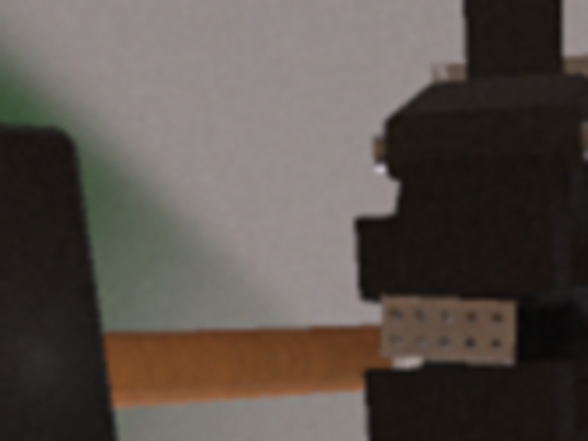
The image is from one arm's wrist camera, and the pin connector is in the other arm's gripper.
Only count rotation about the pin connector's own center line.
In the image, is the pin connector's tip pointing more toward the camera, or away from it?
Toward
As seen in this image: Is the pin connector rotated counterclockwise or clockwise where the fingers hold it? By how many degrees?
Clockwise, 5°
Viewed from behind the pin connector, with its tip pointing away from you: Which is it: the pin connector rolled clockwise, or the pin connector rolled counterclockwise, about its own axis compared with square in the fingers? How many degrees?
Counterclockwise, 5°
